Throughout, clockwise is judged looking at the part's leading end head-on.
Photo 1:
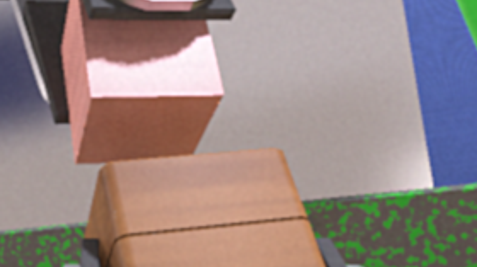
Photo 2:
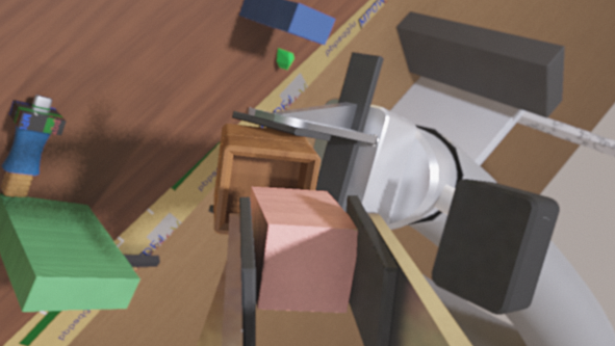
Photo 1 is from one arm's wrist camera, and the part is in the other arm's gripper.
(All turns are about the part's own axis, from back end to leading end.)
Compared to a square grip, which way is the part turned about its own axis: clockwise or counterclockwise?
counterclockwise
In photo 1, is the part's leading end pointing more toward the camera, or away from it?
toward
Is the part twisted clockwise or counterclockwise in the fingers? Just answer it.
counterclockwise
